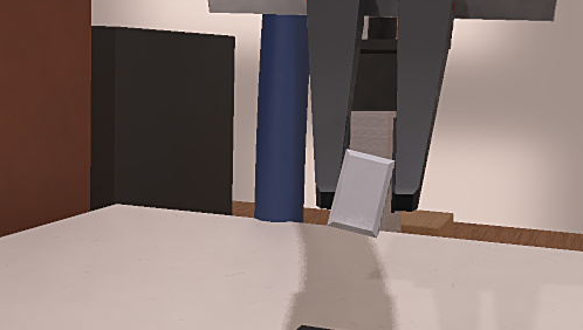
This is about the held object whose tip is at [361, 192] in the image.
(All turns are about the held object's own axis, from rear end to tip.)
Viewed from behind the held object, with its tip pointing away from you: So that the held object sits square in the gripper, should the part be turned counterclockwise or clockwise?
Clockwise
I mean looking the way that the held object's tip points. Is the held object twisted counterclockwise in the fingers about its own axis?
Yes
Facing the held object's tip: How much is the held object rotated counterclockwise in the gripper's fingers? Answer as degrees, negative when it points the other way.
-12
